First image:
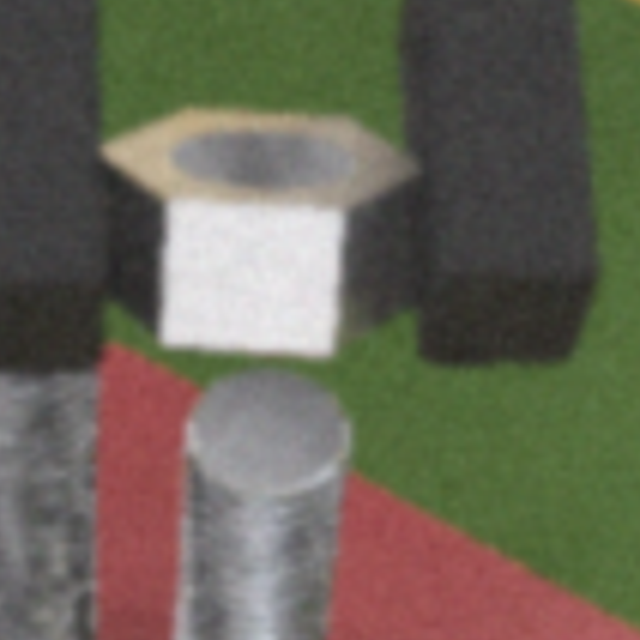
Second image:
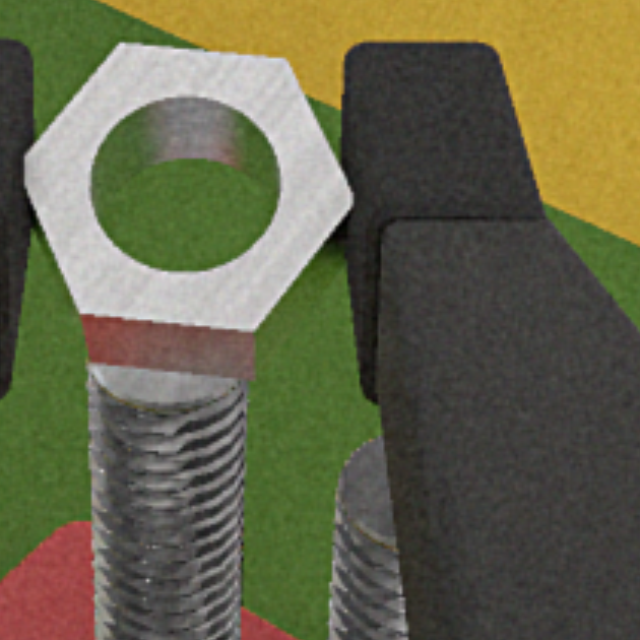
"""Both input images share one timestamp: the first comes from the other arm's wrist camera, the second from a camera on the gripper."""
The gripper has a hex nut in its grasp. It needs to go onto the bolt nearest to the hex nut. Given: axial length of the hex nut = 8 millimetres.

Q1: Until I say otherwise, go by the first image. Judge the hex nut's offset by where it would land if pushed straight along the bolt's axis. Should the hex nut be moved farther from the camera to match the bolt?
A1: No

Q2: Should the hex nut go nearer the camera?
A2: Yes

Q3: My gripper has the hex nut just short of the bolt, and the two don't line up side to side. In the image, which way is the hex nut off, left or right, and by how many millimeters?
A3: Left, 1.4 mm

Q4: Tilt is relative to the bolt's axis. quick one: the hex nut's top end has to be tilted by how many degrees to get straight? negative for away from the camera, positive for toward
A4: +28°

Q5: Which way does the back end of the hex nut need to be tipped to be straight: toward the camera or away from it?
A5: The back end needs to be tipped toward the camera.
